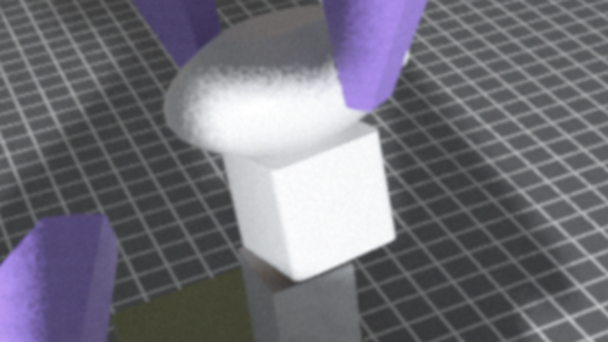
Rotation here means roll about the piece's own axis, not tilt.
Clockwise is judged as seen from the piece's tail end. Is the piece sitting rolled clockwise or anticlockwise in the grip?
clockwise
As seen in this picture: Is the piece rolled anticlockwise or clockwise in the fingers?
clockwise
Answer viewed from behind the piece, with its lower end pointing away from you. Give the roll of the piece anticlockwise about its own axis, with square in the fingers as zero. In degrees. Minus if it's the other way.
-21.3
